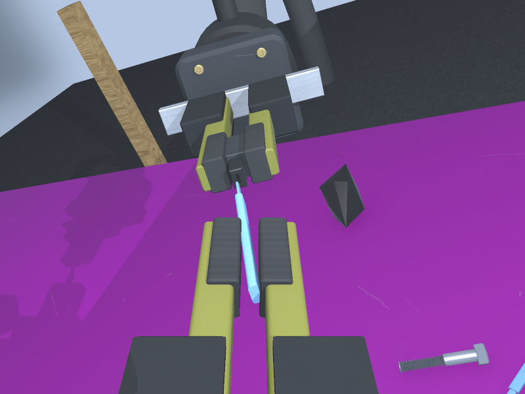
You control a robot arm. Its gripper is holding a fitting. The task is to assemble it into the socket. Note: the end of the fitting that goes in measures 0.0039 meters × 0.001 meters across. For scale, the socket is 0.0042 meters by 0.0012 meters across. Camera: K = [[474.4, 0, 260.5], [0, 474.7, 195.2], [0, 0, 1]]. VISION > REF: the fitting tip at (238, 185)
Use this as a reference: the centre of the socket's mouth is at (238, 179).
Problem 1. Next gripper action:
Swing the fitting's back end 5.9° left and 2.7° closer to the camera, pivoting on its tip. Then guide it straight in.
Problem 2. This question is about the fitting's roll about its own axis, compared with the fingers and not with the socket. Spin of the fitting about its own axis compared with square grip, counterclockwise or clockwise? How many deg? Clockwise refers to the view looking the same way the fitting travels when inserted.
15.6° counterclockwise
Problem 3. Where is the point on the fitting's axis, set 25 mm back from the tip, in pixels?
(244, 225)
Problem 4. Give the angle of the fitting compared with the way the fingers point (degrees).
6.3
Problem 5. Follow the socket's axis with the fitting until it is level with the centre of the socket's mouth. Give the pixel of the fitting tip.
(238, 178)
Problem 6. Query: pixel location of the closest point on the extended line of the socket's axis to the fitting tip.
(237, 186)
